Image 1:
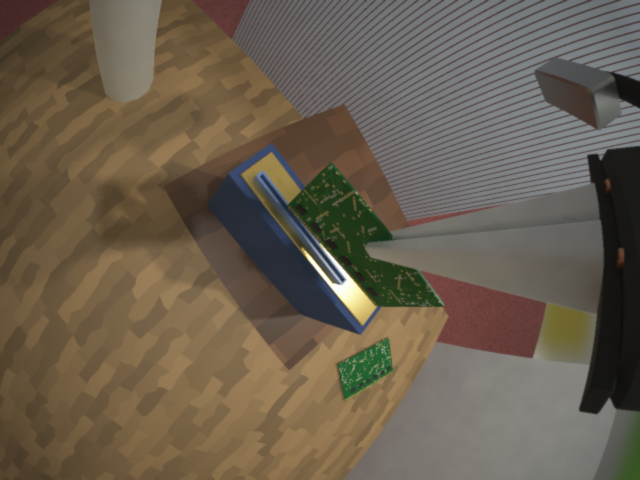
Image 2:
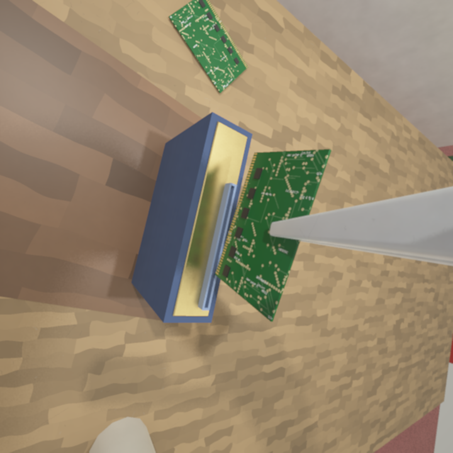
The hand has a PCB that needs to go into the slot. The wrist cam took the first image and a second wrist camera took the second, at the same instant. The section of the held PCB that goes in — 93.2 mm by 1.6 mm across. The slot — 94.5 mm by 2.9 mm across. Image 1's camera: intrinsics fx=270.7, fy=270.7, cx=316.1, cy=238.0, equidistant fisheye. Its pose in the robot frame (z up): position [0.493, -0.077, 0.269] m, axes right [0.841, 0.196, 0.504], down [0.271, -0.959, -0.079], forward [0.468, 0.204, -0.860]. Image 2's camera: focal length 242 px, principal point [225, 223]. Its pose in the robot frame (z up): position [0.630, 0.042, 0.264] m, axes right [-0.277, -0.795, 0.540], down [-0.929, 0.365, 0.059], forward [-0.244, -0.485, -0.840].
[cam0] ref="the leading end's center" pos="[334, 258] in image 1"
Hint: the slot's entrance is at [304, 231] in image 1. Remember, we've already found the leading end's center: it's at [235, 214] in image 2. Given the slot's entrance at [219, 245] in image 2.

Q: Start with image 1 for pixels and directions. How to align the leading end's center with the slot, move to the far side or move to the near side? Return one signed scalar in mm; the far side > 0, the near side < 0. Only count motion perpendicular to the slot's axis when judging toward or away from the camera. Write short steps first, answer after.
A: Image 1: leading end at [334, 258], slot at [304, 231]
Image 2: leading end at [235, 214], slot at [219, 245]
Let g be the gap along the axis, d the offset away from image 1's camera, and s the offset downward in image 1
s ≈ 20.3 mm
In image 1 it looks 15.2 mm out along the axis: 0.48 g + 0.87 d - 0.1 s = 15.2
In image 2 it looks 4.8 mm out along the axis: 0.54 g - 0.71 d + 0.45 s = 4.8
Solving: g = 10.4 mm, d = 14.0 mm
Final answer: -14.0
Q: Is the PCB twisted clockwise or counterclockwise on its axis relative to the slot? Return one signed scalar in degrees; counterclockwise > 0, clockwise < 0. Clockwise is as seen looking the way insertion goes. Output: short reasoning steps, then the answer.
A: Across its leading end, its midline runs from [289, 208] to [374, 303]
Matched to the slot, that would run from [289, 208] to [374, 303]
So it's rolled about 0°
Final answer: 0
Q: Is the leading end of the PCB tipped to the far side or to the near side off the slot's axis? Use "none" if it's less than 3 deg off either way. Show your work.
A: If it were straight, the PCB would be seen about 34° from end-on
It's seen about 28° from end-on
Its tail end leans 34 - 28 = 6° to the near side, so its leading end points to the far side
Final answer: Far side
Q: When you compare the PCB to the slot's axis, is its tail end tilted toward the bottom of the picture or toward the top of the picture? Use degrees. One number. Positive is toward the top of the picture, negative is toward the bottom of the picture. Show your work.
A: Leading end at [334, 258]
30 mm back along its center line: [358, 251]
If it were straight, that would be at [363, 257]
The difference has a component of 6.7 px toward the top of the picture
At about 1.75 px/mm, that's 6.7 / 1.75 = 3.8 mm
Its tail end leans asin(3.8 / 30) = 7° that way, so its leading end points toward the bottom of the picture
Final answer: 7
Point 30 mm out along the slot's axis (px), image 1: [329, 225]
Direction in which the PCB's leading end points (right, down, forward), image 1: [-0.40, 0.20, 0.90]
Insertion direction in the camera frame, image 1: [-0.50, 0.08, 0.86]
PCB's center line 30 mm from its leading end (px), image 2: [260, 223]
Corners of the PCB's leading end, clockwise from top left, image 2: [253, 155], [254, 156], [217, 271], [215, 271]
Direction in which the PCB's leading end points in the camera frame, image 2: [-0.50, -0.22, 0.84]
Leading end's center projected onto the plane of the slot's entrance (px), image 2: [227, 214]
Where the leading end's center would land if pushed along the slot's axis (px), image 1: [325, 258]
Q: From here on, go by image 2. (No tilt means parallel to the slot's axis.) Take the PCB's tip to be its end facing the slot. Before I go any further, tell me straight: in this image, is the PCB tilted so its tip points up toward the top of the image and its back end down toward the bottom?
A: Yes
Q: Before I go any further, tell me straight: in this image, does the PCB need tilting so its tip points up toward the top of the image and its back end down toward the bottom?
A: No
